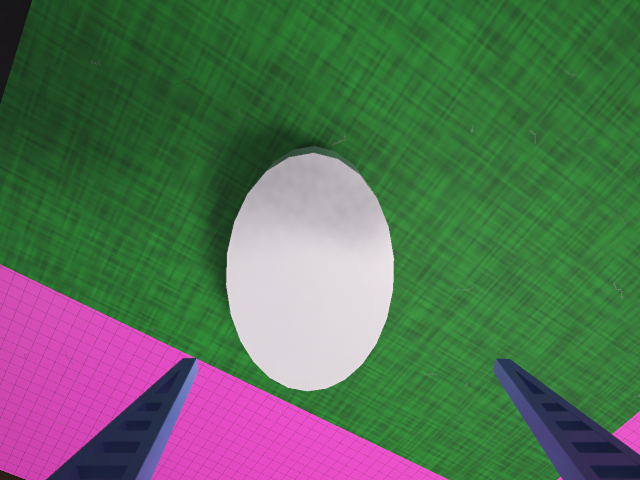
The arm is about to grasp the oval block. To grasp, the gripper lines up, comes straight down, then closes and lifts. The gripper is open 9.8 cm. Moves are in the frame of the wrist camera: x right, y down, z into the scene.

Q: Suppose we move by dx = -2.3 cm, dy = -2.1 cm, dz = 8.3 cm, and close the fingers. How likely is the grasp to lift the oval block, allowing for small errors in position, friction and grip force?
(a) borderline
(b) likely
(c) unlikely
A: a
